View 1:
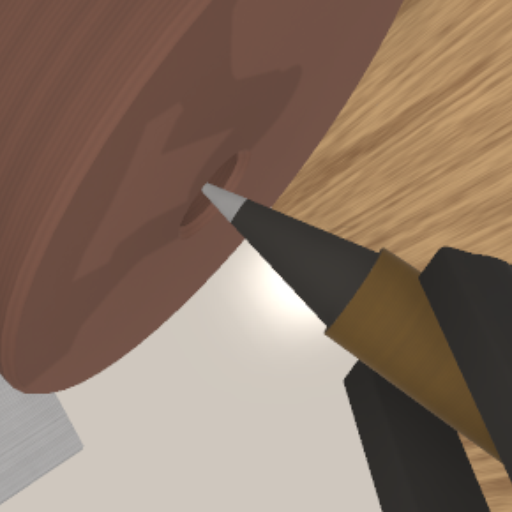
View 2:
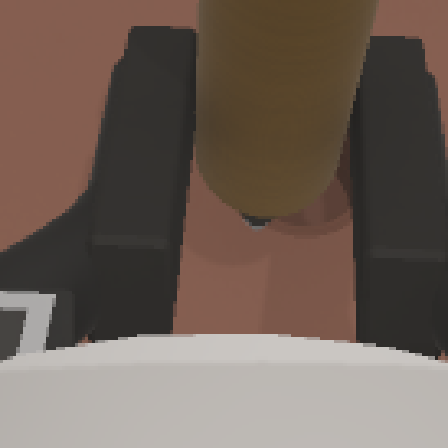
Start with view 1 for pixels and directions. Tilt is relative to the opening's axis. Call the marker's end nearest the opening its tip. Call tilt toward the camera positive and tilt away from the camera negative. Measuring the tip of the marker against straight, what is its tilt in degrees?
+6°

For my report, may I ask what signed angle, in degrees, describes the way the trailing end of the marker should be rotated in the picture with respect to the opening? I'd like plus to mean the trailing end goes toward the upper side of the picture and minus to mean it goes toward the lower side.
-3°

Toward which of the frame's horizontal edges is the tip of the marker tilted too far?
Toward the bottom edge

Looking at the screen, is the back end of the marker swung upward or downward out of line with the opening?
upward

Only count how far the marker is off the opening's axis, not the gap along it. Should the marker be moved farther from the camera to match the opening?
Yes

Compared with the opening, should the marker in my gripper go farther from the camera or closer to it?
It should go farther from the camera.

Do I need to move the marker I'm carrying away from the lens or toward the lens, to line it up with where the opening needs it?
I need to move it away from the lens.
